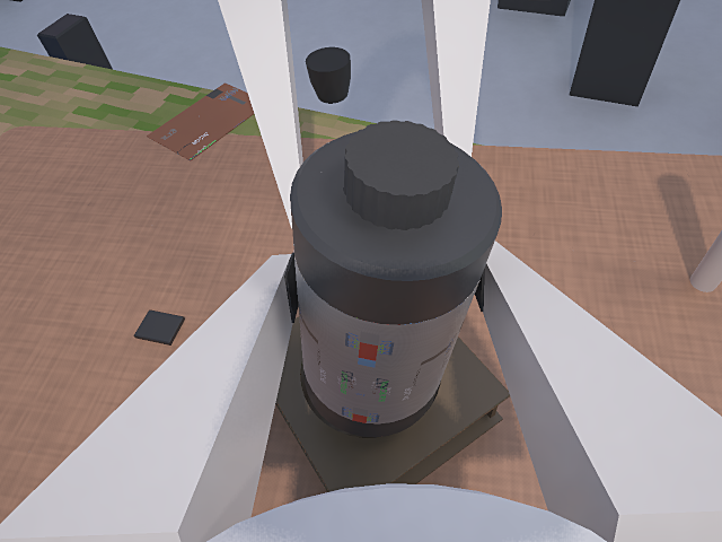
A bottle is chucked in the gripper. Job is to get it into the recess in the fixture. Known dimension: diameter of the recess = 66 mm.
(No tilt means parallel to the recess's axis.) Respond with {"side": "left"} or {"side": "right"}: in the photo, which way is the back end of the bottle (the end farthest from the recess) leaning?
{"side": "right"}
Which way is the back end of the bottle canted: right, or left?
It's canted right.
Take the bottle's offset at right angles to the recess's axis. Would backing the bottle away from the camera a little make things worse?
No
